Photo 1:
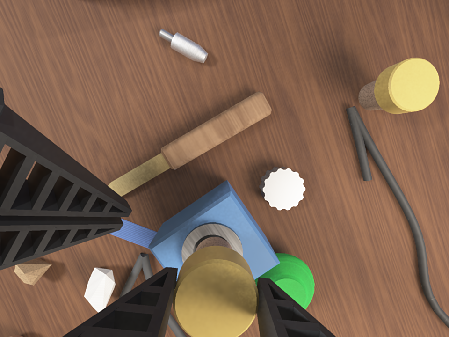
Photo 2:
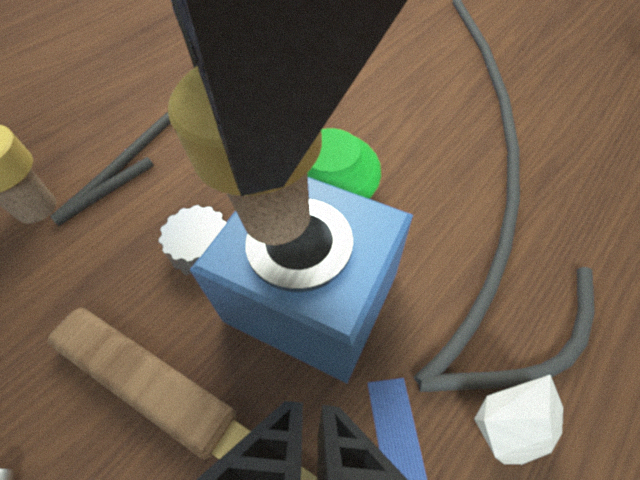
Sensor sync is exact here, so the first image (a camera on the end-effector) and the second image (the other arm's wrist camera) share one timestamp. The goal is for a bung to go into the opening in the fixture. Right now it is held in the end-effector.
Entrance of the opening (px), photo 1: (212, 253)
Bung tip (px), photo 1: (214, 256)
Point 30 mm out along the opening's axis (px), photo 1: (211, 281)
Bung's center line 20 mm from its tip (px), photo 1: (215, 273)
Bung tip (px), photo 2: (276, 216)
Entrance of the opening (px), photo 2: (299, 240)
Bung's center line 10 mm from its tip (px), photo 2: (270, 194)
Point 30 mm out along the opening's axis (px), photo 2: (290, 178)
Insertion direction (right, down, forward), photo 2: [0.02, 0.54, 0.84]
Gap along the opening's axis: 15.6 mm
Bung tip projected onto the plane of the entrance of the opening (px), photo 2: (282, 245)
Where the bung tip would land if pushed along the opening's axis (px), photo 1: (214, 244)

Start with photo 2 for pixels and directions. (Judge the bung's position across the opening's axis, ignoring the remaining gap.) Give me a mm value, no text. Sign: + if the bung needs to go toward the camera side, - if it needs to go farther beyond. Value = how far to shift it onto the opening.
-0.8

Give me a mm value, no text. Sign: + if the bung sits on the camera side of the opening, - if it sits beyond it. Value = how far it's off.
0.8

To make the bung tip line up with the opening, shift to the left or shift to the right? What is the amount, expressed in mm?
Right, 5.7 mm

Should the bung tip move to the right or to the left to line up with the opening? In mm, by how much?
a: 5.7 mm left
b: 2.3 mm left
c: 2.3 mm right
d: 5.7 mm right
d

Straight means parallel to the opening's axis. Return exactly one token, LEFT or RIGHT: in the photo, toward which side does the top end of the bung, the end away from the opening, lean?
LEFT

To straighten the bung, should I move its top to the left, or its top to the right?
Top to the right

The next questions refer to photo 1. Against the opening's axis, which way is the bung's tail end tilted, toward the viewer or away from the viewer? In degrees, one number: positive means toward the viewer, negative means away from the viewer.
3

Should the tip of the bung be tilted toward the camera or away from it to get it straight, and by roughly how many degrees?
Toward the camera, 3°
